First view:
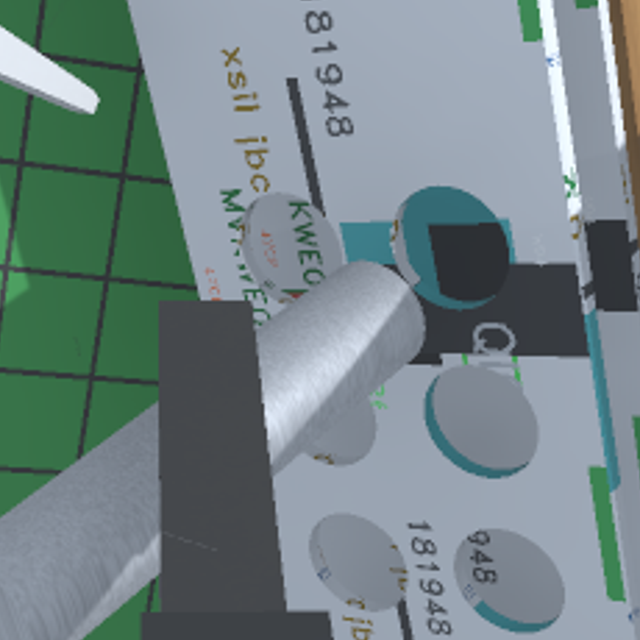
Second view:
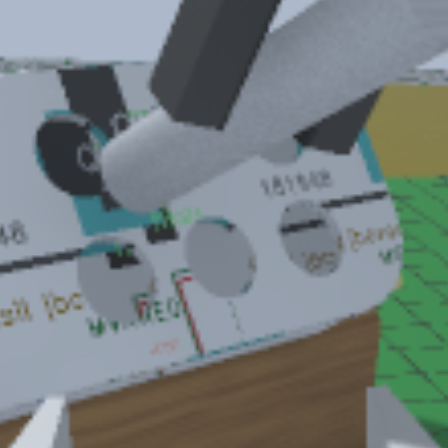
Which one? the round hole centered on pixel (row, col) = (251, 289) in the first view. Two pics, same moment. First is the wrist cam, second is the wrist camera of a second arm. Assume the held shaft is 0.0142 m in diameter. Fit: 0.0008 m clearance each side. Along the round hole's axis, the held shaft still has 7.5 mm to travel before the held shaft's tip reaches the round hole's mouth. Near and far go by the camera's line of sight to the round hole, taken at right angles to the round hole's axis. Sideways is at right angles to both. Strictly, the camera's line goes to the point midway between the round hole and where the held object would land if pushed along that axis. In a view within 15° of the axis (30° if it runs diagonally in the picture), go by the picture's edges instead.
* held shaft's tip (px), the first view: (374, 314)
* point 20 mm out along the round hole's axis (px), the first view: (201, 310)
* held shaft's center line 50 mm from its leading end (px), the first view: (110, 523)
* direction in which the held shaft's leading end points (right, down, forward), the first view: [0.61, -0.48, 0.64]
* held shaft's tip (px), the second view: (135, 173)
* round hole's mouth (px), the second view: (117, 279)
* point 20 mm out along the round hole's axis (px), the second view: (178, 240)
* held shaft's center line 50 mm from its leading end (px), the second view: (335, 52)
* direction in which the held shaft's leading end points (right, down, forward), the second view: [-0.56, 0.20, 0.80]
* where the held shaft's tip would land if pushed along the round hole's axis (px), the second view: (115, 190)
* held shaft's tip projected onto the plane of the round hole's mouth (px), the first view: (403, 291)

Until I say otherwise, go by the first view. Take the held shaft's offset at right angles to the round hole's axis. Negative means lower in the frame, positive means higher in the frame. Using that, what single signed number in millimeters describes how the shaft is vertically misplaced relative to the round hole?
-13 mm

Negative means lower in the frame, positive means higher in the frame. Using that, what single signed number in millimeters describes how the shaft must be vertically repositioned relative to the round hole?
+13 mm

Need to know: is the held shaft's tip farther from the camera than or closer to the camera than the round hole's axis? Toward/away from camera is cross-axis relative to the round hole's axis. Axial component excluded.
closer

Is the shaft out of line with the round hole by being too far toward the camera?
Yes

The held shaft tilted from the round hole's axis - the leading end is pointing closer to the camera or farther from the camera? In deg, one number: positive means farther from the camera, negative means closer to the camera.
-4

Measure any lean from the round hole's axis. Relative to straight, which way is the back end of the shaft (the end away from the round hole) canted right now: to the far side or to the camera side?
Far side

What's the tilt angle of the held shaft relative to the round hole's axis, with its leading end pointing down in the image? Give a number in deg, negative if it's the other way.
0

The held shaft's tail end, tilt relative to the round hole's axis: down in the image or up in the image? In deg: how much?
0°

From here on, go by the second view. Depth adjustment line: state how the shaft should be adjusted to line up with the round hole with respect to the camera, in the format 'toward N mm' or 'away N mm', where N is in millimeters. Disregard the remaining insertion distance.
toward 11 mm

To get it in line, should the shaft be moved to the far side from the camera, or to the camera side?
To the camera side, 11 mm.
